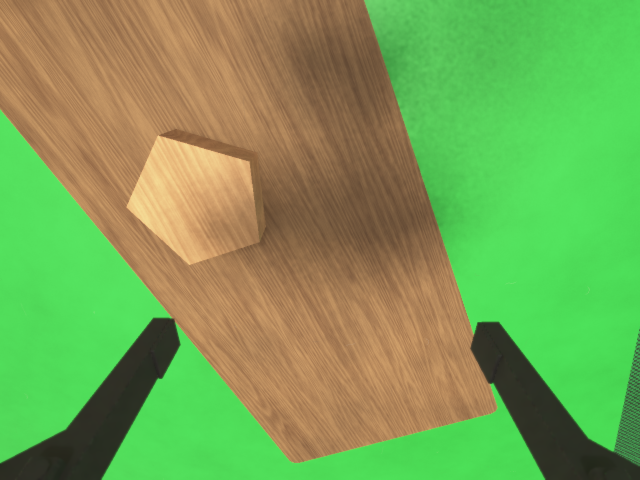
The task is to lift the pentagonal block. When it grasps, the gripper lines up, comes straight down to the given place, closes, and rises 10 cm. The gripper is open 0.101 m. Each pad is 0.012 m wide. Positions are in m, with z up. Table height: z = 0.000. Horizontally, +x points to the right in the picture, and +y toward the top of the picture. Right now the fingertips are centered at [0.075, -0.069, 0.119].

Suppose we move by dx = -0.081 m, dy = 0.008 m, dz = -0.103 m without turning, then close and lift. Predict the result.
It's held firmly, and lifts cleanly.
